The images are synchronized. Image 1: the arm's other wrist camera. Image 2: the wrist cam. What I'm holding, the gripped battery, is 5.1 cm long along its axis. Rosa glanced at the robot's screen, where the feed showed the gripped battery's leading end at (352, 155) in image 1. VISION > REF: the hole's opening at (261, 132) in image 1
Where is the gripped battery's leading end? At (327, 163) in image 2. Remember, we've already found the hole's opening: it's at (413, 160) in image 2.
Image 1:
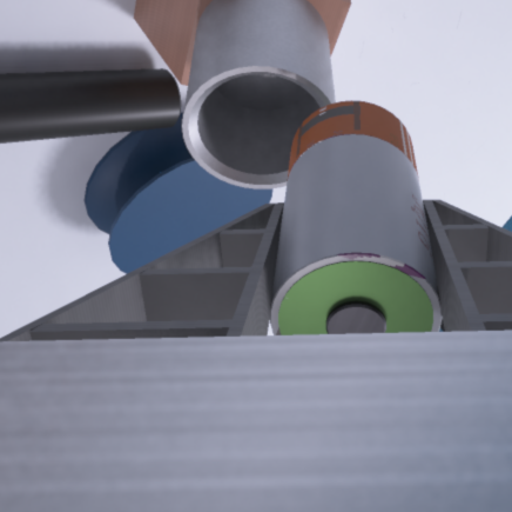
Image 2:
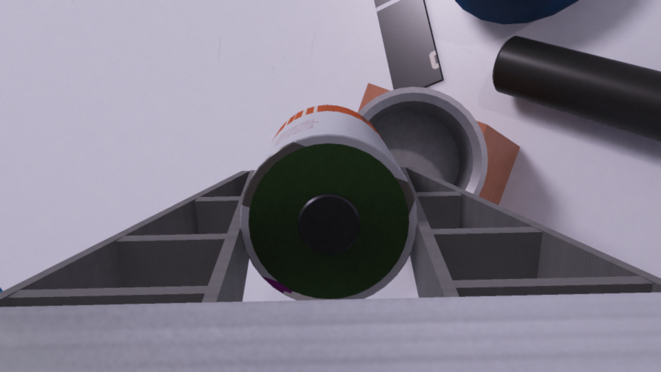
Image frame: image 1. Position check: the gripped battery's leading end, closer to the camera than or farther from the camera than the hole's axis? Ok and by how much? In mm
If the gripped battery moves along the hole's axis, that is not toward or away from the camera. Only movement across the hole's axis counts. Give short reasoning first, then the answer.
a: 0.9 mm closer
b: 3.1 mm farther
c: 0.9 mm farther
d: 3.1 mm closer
Tip at (352, 155), hole at (261, 132)
Gap along the axis ≈ 10.4 mm
Pushed straight in, it lands at (348, 125)
Its miss has a component of 3.1 px closer to the camera
Scale that way ≈ 3.56 px/mm
Offset = 3.1 / 3.56 = 0.9 mm
So: a

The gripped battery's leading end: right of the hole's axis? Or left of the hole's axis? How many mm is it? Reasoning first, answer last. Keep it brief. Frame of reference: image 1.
Tip at (352, 155), hole at (261, 132)
Gap along the axis ≈ 10.4 mm
Pushed straight in, it lands at (348, 125)
Its miss has a component of 87.0 px right
Scale that way ≈ 4.49 px/mm
Offset = 87.0 / 4.49 = 19.4 mm
So: right, 19.4 mm

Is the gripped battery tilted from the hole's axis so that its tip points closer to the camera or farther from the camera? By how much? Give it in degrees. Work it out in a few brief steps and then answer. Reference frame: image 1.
Tip at (352, 155)
50 mm back along its center line: (356, 322)
If it were straight, that would be at (379, 359)
The difference has a component of 33.5 px closer to the camera
At about 3.64 px/mm, that's 33.5 / 3.64 = 9.2 mm
Its tail end leans asin(9.2 / 50) = 11° that way, so its tip points farther from the camera
So: farther, 11°

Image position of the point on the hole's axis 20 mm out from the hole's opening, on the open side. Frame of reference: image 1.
(260, 194)

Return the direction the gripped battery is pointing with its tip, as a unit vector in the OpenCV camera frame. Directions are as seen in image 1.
[-0.01, -0.57, 0.82]

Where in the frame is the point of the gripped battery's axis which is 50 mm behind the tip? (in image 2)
(328, 223)

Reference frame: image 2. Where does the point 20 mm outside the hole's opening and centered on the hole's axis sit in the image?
(419, 158)

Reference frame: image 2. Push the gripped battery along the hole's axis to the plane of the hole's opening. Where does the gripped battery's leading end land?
(330, 164)
